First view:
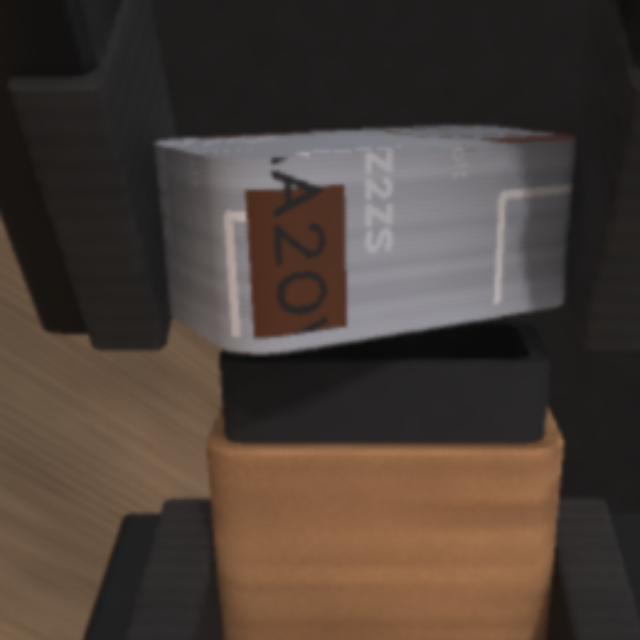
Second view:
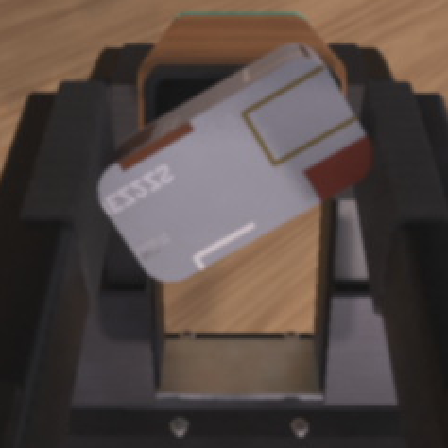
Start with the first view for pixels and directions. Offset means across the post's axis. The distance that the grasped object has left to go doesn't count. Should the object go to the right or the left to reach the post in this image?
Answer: The right
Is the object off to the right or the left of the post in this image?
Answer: The left
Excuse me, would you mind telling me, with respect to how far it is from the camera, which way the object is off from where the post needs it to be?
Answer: Too near the camera
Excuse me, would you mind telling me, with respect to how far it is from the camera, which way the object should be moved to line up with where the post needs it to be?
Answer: Farther from the camera
